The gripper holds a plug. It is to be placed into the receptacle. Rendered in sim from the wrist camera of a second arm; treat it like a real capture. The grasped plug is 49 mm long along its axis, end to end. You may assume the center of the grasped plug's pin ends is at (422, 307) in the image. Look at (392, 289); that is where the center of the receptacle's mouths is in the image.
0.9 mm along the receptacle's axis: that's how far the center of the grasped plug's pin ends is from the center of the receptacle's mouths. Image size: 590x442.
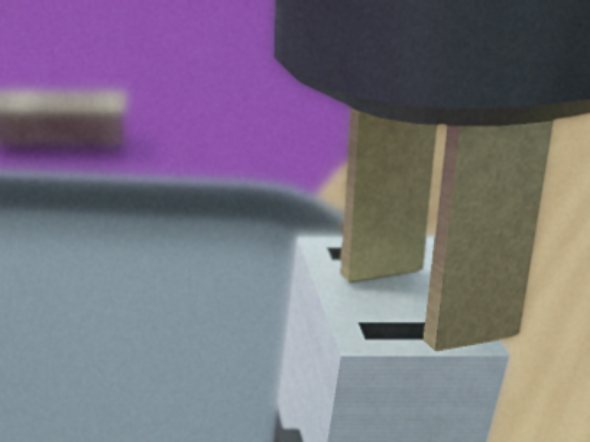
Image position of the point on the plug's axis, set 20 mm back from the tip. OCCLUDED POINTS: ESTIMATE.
(453, 12)

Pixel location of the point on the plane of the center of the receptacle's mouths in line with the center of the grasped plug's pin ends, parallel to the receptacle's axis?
(420, 317)

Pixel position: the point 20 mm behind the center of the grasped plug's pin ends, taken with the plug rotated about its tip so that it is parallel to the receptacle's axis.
(482, 16)

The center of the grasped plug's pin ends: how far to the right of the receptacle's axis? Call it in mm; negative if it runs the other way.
2.4

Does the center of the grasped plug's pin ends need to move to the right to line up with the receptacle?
no

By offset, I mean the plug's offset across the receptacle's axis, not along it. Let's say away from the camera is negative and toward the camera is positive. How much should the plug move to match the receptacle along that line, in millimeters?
-3.8 mm

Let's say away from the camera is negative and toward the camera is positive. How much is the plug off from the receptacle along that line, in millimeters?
+3.8 mm

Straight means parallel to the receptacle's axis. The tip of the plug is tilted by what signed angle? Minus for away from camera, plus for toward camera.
+3°

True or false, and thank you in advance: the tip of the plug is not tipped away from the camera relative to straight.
True

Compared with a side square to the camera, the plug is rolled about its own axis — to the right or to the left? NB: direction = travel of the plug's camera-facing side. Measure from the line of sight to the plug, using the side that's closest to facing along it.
right

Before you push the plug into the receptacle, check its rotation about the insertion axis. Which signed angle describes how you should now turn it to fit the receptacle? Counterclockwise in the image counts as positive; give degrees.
-14°

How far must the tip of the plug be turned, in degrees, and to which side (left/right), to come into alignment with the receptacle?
5 degrees, left
